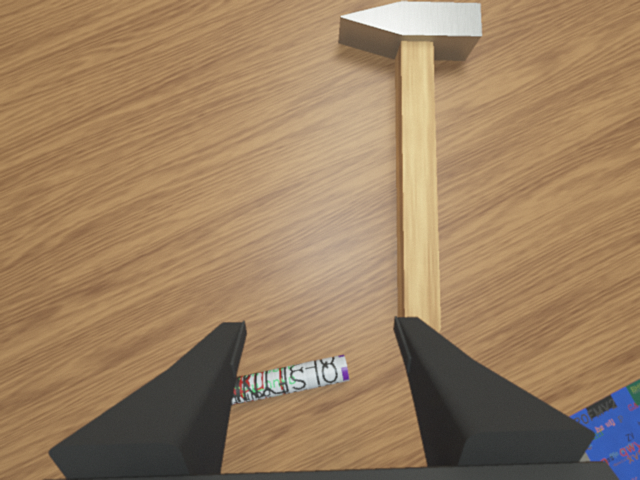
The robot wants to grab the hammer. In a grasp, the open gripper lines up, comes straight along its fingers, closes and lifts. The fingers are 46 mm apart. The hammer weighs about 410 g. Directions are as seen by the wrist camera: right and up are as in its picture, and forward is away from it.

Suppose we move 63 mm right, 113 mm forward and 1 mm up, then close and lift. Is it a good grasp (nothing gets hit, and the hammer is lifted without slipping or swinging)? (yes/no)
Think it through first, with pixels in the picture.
Open fingertips: (379, 279) and (447, 277)
Their height above the table: 7 mm
Way in: clear.
The fingers overlap it by 16 mm from their tips.
Width at the pads: 22 mm
Once gripped, the pads press on it head-on.
Weight: about 410 g
Center of mass: (418, 49)
That's more twist than the pads can resist.
Answer: no

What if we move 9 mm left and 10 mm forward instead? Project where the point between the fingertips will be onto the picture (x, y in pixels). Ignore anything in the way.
(293, 316)

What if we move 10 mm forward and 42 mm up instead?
(320, 194)

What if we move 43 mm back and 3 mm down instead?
(320, 406)

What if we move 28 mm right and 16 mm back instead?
(428, 341)

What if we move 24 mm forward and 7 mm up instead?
(320, 289)

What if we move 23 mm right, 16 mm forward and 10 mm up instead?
(383, 285)

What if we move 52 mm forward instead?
(320, 295)
